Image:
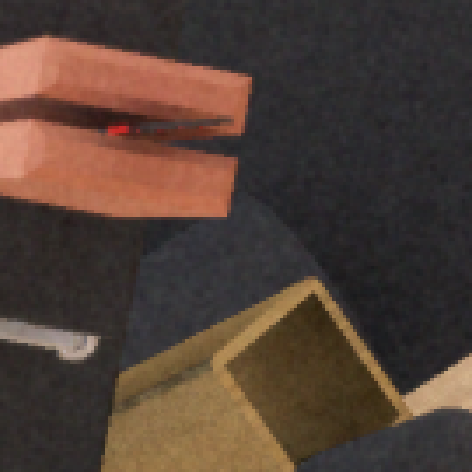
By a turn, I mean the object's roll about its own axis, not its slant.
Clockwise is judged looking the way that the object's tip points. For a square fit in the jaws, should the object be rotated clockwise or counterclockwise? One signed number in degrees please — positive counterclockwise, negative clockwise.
+15
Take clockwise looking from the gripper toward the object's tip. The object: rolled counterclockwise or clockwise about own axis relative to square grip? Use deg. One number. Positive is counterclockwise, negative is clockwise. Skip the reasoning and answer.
-15
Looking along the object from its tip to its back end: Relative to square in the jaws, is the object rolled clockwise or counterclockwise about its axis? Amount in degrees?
Counterclockwise, 15°
